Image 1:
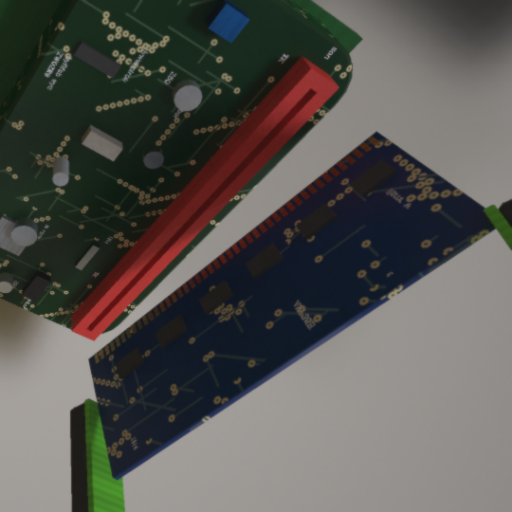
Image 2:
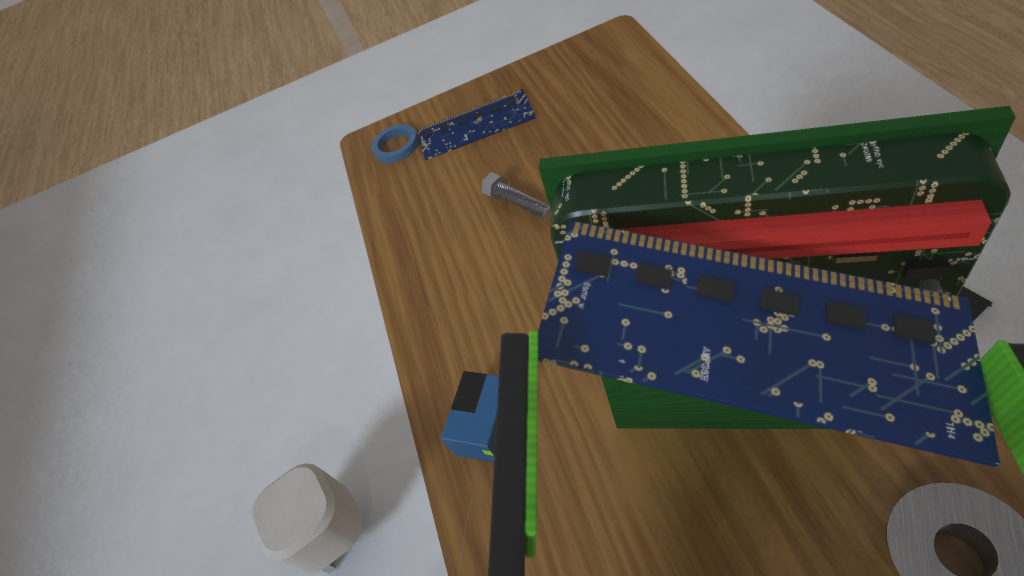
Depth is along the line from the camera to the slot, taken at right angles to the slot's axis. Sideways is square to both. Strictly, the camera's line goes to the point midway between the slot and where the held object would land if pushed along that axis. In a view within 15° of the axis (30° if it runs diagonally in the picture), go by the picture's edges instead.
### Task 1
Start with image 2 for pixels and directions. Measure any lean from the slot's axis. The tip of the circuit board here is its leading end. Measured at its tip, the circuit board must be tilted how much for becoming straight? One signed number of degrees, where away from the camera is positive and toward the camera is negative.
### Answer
-4°
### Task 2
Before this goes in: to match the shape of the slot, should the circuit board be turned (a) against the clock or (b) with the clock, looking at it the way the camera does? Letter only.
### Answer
a
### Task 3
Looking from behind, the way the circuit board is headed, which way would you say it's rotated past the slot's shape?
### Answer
Clockwise.
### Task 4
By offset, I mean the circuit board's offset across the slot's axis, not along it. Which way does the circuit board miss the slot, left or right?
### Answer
left
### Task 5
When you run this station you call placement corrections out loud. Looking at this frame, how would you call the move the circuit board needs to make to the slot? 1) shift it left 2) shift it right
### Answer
2
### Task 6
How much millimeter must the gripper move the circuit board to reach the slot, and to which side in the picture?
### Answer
1.1 mm to the right
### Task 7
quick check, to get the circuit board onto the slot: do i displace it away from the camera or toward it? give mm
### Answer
away from the camera, 8.3 mm
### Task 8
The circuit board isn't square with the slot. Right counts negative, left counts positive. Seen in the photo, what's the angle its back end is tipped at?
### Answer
8°
